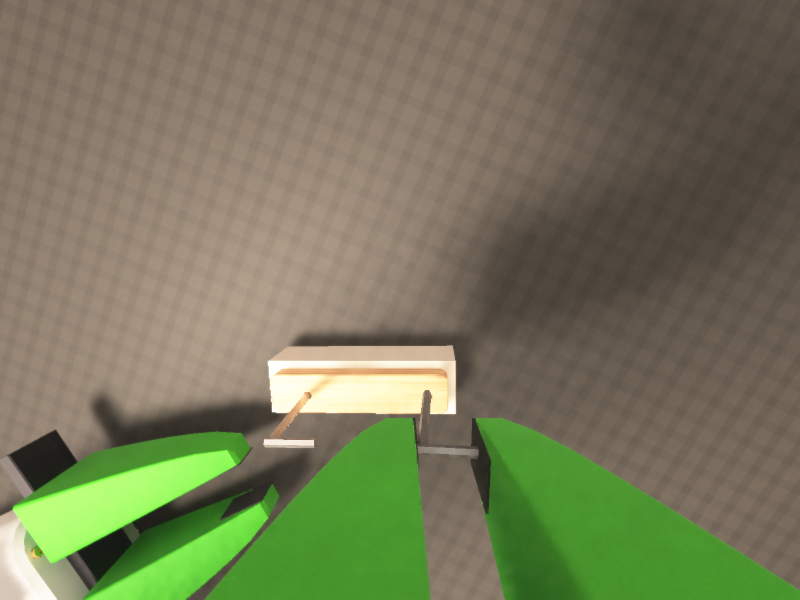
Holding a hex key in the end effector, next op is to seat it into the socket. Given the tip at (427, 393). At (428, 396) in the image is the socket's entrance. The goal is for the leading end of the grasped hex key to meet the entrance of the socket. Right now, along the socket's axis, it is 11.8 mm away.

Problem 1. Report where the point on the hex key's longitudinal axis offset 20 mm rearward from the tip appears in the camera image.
(425, 415)

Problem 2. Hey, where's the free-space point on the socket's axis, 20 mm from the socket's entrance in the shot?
(427, 418)

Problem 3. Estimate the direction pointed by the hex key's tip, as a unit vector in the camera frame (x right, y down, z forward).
[0.09, -0.15, 0.98]

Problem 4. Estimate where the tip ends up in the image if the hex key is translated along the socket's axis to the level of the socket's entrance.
(427, 382)

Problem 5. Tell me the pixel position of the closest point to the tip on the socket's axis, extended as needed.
(428, 408)

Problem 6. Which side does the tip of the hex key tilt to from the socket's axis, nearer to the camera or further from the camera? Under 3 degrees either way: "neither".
neither

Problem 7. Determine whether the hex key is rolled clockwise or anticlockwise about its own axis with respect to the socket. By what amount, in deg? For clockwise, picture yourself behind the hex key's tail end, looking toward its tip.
Hard to tell from this view: somewhere between 25.0 degrees clockwise and 7.0 degrees anticlockwise. A closer look or another angle would help.

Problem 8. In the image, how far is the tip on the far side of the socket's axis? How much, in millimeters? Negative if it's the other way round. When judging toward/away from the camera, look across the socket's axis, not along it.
-6.2

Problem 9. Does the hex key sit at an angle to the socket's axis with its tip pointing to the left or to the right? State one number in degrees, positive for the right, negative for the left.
+0.8
